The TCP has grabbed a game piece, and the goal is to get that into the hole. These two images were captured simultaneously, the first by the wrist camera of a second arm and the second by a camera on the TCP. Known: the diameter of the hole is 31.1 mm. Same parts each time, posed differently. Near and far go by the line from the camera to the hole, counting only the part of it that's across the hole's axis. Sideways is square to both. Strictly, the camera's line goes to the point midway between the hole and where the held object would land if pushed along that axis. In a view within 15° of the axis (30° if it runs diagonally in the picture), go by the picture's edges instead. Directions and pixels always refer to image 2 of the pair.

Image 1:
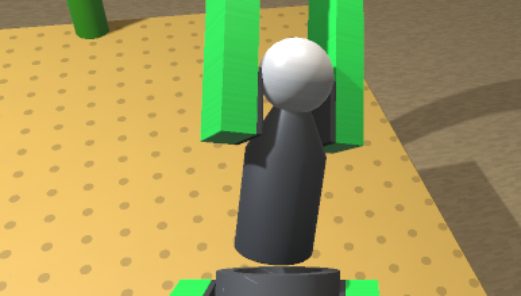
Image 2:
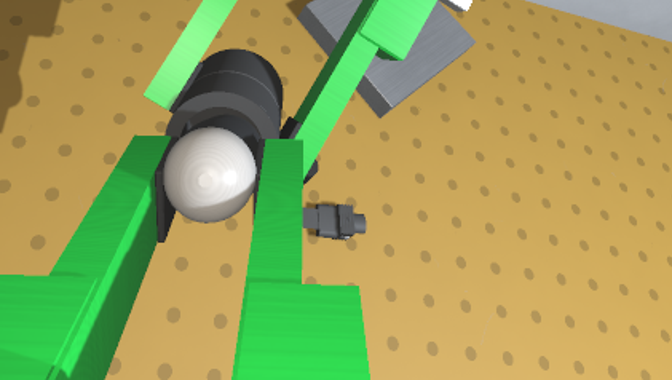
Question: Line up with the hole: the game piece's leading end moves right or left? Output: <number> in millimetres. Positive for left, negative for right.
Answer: 2.2
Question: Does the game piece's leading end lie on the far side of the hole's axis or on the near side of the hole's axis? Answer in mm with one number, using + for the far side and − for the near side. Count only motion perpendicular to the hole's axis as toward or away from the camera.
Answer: -1.7
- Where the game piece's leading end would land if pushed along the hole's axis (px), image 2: (228, 143)

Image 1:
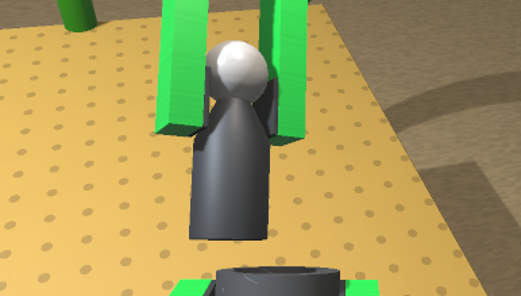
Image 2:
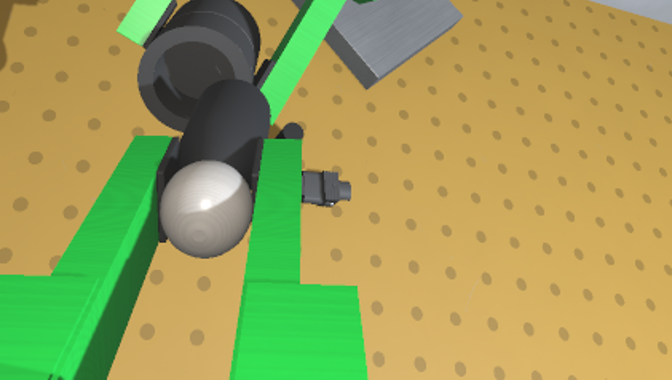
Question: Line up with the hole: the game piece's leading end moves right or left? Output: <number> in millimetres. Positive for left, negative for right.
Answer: 17.5
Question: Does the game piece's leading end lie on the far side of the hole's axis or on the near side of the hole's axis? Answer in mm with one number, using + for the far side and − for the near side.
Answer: 2.3
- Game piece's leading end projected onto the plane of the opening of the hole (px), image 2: (236, 102)
